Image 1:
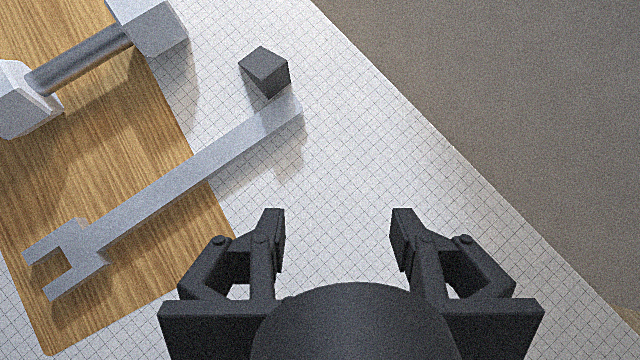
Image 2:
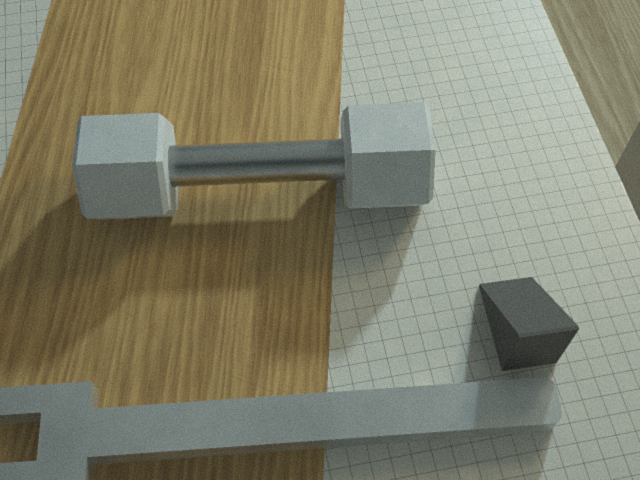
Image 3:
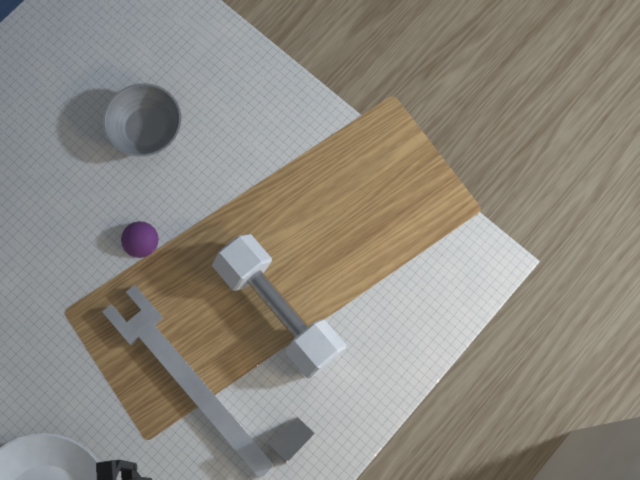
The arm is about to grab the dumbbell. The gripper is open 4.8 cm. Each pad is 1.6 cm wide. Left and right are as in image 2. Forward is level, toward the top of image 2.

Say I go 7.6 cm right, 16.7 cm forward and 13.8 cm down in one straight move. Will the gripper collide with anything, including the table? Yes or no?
No
